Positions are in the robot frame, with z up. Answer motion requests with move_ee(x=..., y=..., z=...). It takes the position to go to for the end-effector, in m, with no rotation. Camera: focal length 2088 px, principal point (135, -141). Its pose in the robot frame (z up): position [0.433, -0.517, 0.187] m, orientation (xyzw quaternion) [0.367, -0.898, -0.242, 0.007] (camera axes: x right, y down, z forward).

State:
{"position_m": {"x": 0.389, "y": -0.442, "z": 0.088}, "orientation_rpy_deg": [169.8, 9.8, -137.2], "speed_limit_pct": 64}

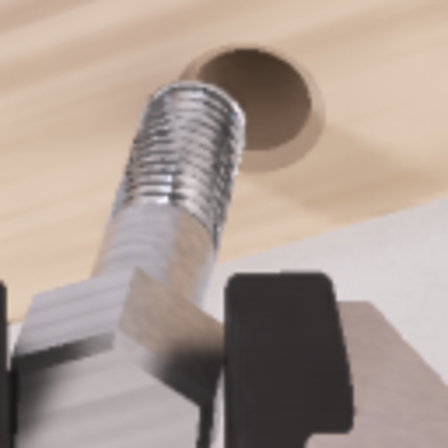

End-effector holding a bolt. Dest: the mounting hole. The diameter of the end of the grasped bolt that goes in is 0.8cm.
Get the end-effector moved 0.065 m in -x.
move_ee(x=0.324, y=-0.442, z=0.088)
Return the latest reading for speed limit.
64%
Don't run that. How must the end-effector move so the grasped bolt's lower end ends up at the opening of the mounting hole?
move_ee(x=0.387, y=-0.445, z=0.086)
